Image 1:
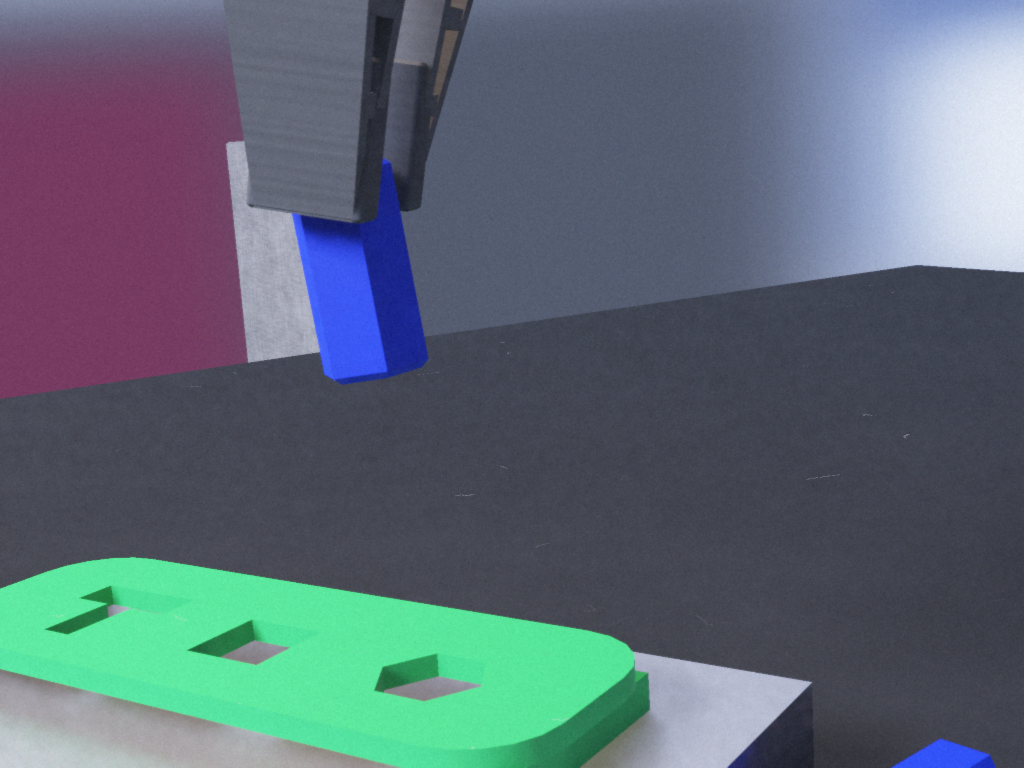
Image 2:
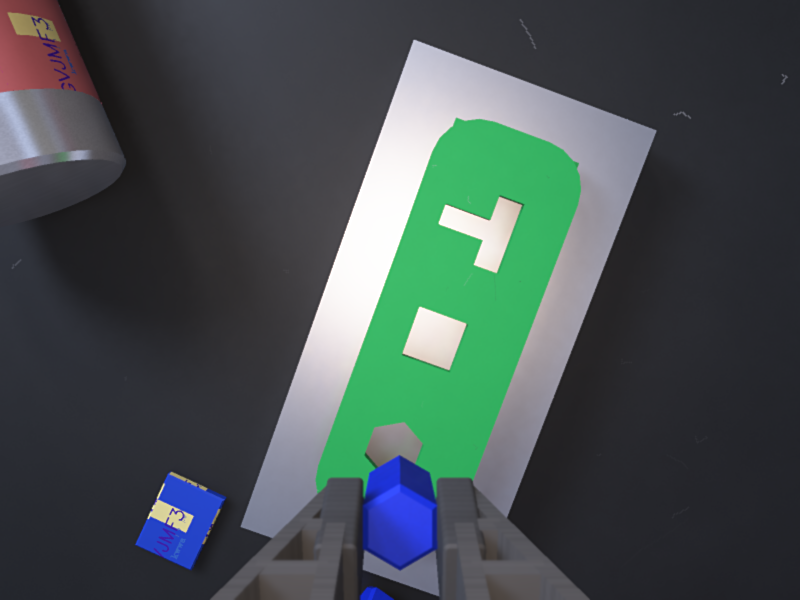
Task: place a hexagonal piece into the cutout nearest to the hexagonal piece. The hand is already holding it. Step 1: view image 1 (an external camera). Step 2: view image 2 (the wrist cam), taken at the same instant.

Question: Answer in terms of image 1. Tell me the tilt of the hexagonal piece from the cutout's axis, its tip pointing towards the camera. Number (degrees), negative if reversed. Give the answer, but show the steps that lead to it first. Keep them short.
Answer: If it were straight, the hexagonal piece would be seen about 80° from end-on
It's seen about 83° from end-on
Its tail end leans 83 - 80 = 3° farther from the camera, so its tip points closer to the camera
Final answer: 3

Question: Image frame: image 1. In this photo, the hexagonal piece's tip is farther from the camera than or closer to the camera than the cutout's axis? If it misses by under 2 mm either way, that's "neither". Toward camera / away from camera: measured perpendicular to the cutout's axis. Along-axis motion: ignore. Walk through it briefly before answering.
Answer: Image 1: tip at [377, 373], cutout at [430, 676]
Image 2: tip at [399, 489], cutout at [394, 450]
Let g be the gap along the axis, d the offset away from image 1's camera, and s the offset to the right in image 1
s ≈ -4.5 mm
In image 1 it looks 46.5 mm out along the axis: 0.93 g + 0.38 d = 46.5
In image 2 it looks 1.6 mm across the axis (right is positive): 0.94 d + 0.34 s = 1.6
Solving: g = 48.6 mm, d = 3.3 mm
Final answer: farther

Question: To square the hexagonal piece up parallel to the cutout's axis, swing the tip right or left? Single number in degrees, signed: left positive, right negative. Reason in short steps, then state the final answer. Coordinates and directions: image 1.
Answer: Tip at [377, 373]
20 mm back along its center line: [352, 246]
If it were straight, that would be at [366, 244]
The difference has a component of 14.7 px left
At about 6.6 px/mm, that's 14.7 / 6.6 = 2.2 mm
Its tail end leans asin(2.2 / 20) = 6° that way, so its tip points right
Final answer: 6

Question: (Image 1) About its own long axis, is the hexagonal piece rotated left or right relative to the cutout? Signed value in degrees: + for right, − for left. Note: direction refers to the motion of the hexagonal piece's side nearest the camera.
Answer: 20
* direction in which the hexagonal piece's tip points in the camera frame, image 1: [0.18, 0.97, 0.16]
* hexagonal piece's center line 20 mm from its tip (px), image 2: [399, 511]
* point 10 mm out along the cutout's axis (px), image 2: [393, 460]
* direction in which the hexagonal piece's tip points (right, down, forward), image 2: [0.00, 0.04, 1.00]
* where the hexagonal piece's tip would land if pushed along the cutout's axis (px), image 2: [399, 434]
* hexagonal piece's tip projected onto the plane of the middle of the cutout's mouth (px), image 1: [402, 671]

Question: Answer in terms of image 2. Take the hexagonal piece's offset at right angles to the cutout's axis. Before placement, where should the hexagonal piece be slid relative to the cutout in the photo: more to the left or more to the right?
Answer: It should be slid more to the left.

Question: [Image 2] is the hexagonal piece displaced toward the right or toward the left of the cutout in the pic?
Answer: toward the right
